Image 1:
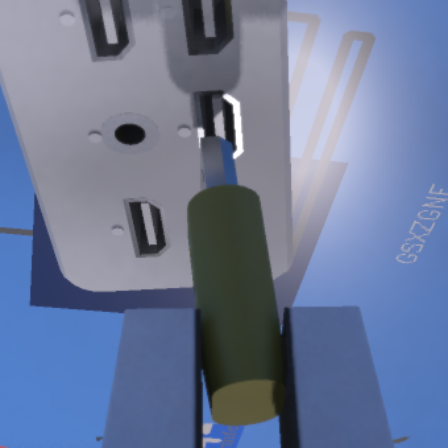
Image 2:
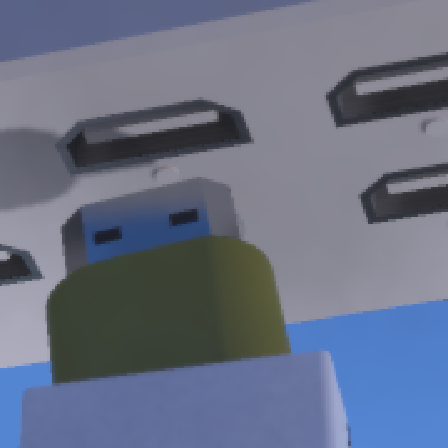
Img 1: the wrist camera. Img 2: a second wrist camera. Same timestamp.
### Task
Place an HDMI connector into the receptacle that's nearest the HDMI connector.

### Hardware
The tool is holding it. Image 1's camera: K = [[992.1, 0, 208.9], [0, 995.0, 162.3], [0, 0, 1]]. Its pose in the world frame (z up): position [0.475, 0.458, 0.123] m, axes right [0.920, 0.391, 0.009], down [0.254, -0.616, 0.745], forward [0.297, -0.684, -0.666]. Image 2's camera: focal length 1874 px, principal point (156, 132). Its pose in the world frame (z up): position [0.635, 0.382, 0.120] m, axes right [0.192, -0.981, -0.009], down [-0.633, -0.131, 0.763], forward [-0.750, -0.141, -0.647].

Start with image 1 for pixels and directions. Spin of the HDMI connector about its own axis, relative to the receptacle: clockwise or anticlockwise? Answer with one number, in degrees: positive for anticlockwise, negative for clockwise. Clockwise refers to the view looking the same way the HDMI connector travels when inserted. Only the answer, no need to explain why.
-4

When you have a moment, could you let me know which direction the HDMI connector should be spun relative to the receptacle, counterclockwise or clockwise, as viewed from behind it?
Counterclockwise

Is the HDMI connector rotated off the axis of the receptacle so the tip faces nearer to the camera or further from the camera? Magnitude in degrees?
nearer, 9°

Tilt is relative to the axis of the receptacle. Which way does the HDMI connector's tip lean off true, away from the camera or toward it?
Toward

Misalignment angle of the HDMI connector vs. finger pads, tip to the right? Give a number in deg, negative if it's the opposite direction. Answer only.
-6

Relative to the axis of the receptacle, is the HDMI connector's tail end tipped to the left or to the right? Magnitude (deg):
right, 6°
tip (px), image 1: (215, 162)
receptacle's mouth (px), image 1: (219, 128)
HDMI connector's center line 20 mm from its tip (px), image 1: (232, 287)
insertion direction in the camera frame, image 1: [-0.01, -0.75, 0.67]
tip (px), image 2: (146, 208)
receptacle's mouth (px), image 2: (150, 134)
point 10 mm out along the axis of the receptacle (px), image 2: (148, 231)
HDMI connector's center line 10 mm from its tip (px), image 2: (160, 299)
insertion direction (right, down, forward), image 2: [0.01, -0.76, 0.65]
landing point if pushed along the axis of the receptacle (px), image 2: (147, 140)
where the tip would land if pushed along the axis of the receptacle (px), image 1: (214, 126)
